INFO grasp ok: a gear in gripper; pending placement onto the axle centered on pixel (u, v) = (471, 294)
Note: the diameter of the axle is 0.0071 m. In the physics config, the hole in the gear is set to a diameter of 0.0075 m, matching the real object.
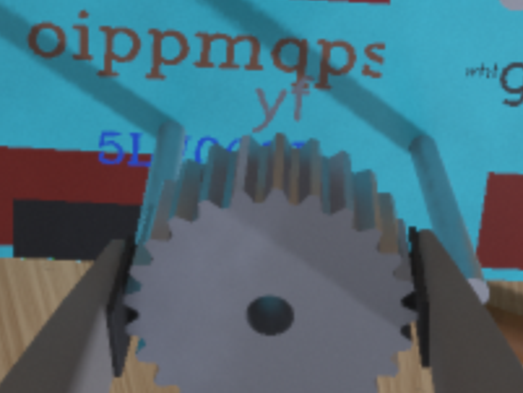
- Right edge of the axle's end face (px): (489, 290)
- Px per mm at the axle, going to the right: 5.2
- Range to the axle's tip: 19.9 cm
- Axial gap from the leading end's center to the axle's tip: 15.0 mm
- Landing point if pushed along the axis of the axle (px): (272, 199)

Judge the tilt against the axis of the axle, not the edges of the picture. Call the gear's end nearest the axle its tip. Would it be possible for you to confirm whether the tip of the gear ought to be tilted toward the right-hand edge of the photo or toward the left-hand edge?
It ought to be tilted toward the left-hand edge.

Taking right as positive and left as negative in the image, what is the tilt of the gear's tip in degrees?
4°

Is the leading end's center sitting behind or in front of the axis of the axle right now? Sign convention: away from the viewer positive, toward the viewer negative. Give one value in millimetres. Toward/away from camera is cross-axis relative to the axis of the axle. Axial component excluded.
-28.6

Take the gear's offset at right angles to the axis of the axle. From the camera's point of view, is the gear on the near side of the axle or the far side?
The near side.
